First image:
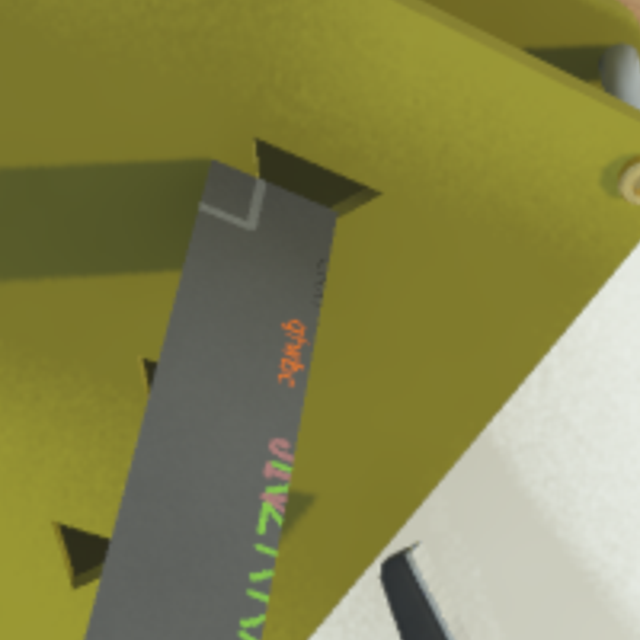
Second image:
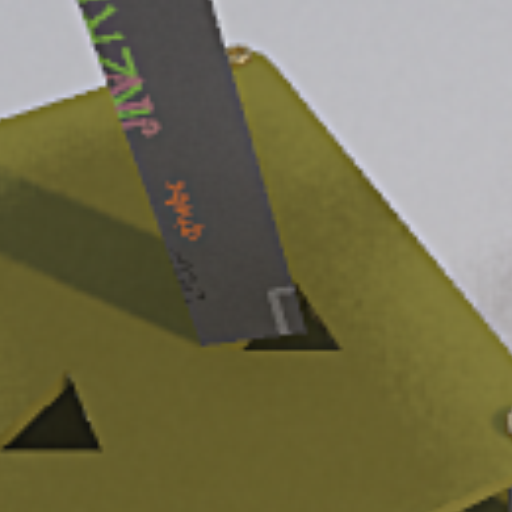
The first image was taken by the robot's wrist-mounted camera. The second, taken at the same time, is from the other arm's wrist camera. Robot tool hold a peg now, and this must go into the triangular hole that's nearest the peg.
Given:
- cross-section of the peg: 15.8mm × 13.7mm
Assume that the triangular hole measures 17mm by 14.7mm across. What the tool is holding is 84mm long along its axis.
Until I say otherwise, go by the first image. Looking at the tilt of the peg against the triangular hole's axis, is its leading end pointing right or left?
Right
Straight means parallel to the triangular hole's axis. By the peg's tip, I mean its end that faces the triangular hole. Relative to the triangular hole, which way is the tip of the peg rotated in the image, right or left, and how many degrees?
Right, 7 degrees
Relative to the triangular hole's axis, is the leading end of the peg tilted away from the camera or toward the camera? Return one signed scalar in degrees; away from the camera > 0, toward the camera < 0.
-1
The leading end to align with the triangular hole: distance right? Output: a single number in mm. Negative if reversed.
4.5
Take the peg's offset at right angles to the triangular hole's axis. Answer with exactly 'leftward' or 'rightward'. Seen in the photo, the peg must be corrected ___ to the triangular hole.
rightward
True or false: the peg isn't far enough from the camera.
False
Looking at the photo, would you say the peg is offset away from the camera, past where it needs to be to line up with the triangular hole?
Yes
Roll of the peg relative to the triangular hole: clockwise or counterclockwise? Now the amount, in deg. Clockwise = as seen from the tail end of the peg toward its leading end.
4° counterclockwise
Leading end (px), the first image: (262, 214)
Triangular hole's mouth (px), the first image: (300, 197)
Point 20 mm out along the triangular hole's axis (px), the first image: (299, 311)
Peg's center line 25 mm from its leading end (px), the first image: (229, 360)
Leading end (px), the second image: (255, 318)
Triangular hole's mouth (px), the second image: (287, 326)
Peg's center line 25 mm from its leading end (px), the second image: (214, 186)
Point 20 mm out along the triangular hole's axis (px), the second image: (271, 227)
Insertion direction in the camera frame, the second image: [0.05, 0.74, 0.67]
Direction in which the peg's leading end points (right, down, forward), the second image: [0.16, 0.77, 0.62]
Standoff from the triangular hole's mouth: 0.7 mm
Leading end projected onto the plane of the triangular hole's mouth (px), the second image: (256, 321)
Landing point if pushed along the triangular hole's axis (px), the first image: (262, 210)
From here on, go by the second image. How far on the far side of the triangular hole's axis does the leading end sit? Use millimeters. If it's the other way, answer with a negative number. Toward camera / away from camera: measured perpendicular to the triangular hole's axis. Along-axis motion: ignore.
2.1
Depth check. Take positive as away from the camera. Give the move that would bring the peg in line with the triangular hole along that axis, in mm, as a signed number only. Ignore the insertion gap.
-2.1
